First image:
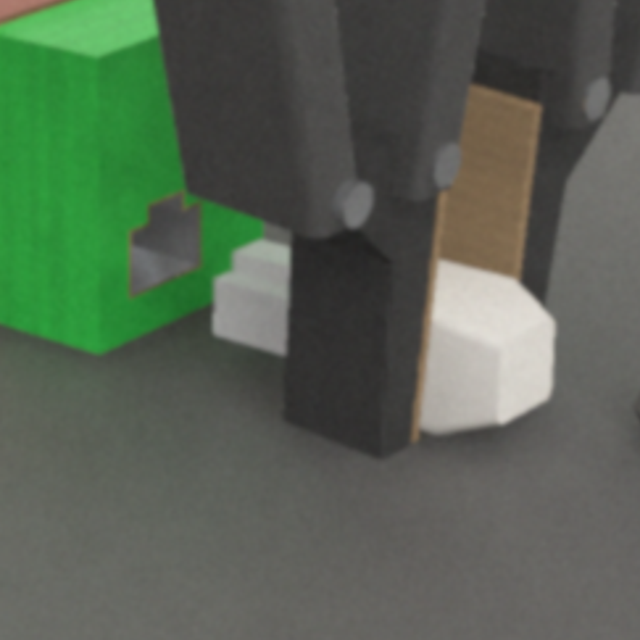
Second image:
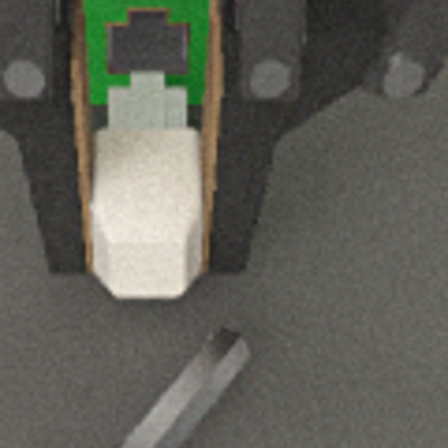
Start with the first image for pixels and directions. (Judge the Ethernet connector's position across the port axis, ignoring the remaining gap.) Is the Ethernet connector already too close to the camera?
No
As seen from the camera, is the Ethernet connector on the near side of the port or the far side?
far
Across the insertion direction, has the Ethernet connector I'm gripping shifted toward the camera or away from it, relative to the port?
It has shifted away from the camera.
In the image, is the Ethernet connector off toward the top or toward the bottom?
Bottom
